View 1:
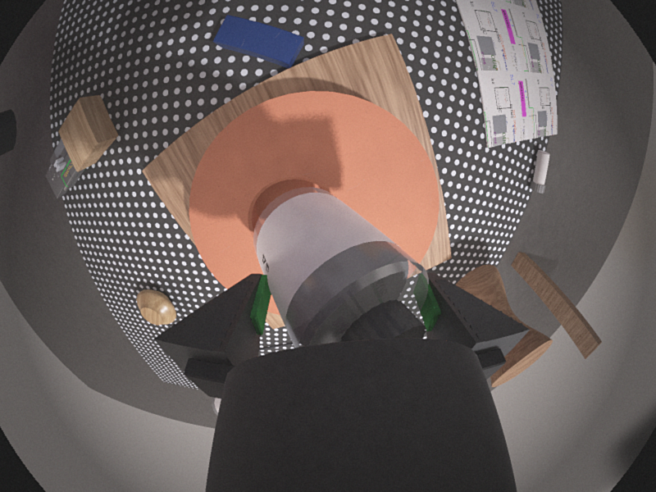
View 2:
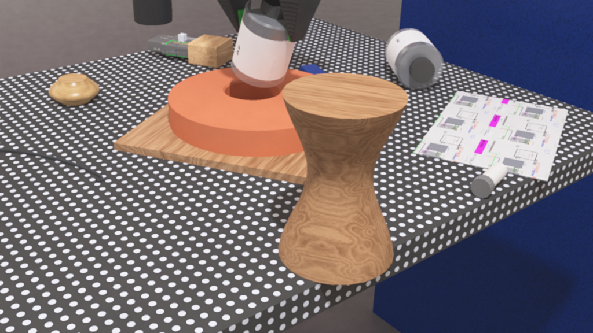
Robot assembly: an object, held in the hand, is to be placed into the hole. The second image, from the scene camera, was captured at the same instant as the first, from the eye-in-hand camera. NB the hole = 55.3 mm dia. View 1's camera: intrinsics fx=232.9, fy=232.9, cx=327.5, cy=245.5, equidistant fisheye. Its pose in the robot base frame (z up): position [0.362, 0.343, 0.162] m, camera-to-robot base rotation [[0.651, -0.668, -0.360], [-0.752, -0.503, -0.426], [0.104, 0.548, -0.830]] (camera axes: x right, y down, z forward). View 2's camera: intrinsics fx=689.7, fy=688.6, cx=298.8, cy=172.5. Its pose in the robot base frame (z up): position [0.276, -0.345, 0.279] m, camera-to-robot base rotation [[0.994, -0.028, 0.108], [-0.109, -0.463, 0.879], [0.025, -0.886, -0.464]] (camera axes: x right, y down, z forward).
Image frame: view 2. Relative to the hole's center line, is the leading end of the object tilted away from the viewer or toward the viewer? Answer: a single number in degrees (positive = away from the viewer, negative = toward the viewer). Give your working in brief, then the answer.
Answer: If it were straight, the object would be seen about 71° from end-on
It's seen about 56° from end-on
Its back end leans 71 - 56 = 15° toward the viewer, so its leading end points away from the viewer
Answer: +15
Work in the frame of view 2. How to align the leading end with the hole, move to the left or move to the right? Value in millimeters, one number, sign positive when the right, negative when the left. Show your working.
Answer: Leading end at [257, 72], hole at [252, 89]
Gap along the axis ≈ 18.4 mm
Pushed straight in, it lands at [257, 89]
Its miss has a component of 5.1 px to the right
Scale that way ≈ 1.0 px/mm
Offset = 5.1 / 1.0 = 5.1 mm
Answer: -5.1
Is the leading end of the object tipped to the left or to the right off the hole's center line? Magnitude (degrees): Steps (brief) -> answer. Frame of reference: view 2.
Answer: Leading end at [257, 72]
50 mm back along its center line: [269, 29]
If it were straight, that would be at [257, 21]
The difference has a component of 11.7 px to the right
At about 1.06 px/mm, that's 11.7 / 1.06 = 11.0 mm
Its back end leans asin(11.0 / 50) = 13° that way, so its leading end points to the left
Answer: 13 deg left
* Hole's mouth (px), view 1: [294, 222]
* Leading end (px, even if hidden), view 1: [301, 233]
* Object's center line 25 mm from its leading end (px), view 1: [320, 258]
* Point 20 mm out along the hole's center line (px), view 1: [293, 239]
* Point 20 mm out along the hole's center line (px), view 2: [252, 70]
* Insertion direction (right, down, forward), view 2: [-0.03, 0.89, 0.46]
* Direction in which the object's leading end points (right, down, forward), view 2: [-0.26, 0.71, 0.66]
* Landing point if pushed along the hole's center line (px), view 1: [301, 218]
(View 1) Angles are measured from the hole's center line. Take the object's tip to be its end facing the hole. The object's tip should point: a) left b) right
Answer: b
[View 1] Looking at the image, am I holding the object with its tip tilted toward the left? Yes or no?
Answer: Yes
